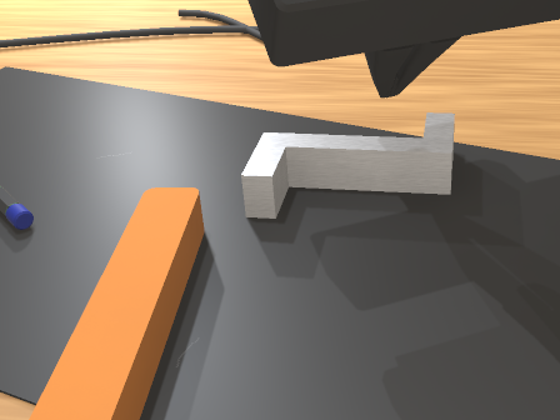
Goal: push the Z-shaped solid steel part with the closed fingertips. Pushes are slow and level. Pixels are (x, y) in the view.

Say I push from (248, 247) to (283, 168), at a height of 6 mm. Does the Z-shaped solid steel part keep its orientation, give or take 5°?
No
